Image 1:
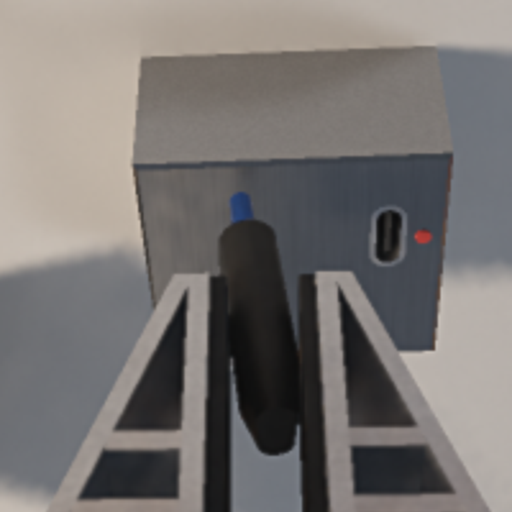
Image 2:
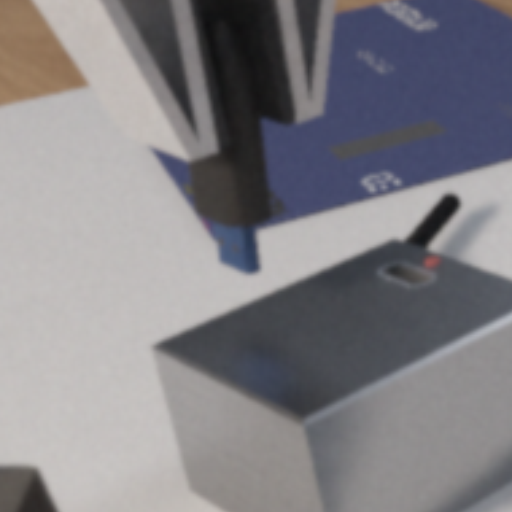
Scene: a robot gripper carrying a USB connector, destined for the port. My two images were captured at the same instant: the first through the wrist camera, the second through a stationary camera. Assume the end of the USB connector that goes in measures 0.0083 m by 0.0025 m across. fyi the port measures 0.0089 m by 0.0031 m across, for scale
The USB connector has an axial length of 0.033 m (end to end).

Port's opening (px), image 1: (388, 236)
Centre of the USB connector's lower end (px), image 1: (240, 217)
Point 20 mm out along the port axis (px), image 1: (400, 354)
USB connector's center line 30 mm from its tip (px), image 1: (273, 412)
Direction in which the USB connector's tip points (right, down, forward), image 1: [-0.12, -0.76, 0.64]
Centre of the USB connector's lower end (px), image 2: (240, 266)
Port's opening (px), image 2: (406, 274)
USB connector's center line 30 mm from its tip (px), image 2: (211, 38)
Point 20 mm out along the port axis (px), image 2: (379, 134)
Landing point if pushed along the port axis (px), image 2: (250, 309)
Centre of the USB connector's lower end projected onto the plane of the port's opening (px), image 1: (240, 182)
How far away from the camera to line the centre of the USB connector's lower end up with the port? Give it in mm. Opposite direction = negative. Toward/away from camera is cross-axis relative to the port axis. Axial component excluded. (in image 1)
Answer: 10.4
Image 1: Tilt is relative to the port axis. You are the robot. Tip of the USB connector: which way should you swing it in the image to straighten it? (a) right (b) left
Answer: a
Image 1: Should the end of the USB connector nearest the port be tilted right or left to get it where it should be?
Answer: right
